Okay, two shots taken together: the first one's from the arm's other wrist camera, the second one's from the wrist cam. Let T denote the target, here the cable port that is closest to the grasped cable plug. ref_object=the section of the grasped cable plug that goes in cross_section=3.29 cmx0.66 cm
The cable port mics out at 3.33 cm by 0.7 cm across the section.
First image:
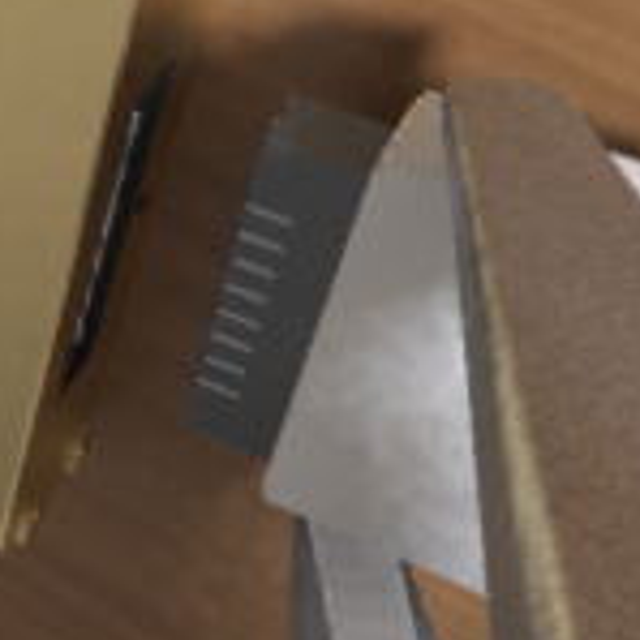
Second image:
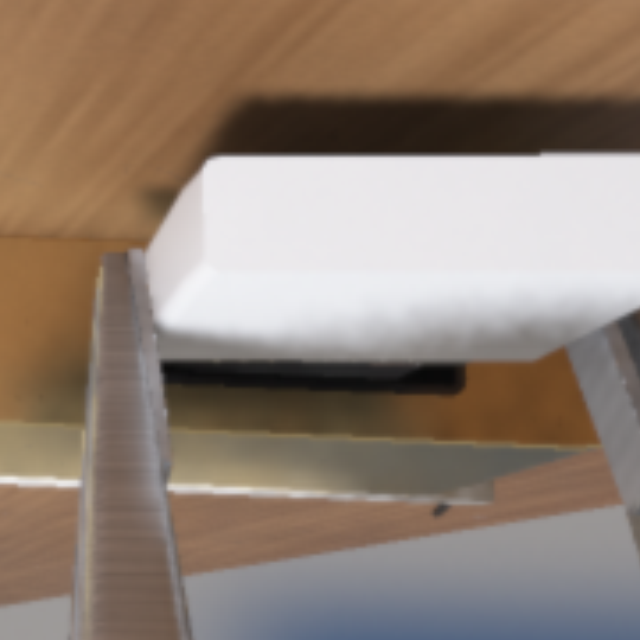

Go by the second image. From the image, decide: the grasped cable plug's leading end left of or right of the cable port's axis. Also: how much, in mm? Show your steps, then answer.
Leading end at (308, 333), cable port at (305, 350)
Gap along the axis ≈ 10.7 mm
Pushed straight in, it lands at (279, 354)
Its miss has a component of 26.9 px left
Scale that way ≈ 8.97 px/mm
Offset = 26.9 / 8.97 = 3.0 mm
Answer: 3.0 mm left
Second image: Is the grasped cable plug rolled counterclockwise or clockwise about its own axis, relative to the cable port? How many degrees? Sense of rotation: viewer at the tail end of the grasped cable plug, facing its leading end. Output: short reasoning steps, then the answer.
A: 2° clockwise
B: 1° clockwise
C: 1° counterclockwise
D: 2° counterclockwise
Across its leading end, its midline runs from (307, 302) to (309, 363)
Matched to the cable port, that would run from (308, 302) to (308, 363)
So it's rolled about 2° counterclockwise
Answer: D
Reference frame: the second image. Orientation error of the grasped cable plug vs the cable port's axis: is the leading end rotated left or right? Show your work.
Leading end at (308, 333)
30 mm back along its center line: (404, 253)
If it were straight, that would be at (417, 254)
The difference has a component of 13.1 px left
At about 11.8 px/mm, that's 13.1 / 11.8 = 1.1 mm
Its tail end leans asin(1.1 / 30) = 2° that way, so its leading end points right
Answer: Right
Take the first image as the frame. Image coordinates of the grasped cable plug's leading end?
(232, 271)
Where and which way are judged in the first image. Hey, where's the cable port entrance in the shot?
(110, 244)
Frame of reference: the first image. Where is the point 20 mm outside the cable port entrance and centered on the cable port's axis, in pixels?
(332, 339)
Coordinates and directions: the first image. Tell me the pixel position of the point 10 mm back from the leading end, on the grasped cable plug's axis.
(349, 317)
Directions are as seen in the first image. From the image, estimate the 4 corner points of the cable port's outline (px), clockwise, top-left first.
(170, 65), (90, 353), (57, 398), (134, 111)
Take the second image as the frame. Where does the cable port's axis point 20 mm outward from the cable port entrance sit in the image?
(368, 307)
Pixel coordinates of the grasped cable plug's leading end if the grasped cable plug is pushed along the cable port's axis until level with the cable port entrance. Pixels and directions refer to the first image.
(114, 221)
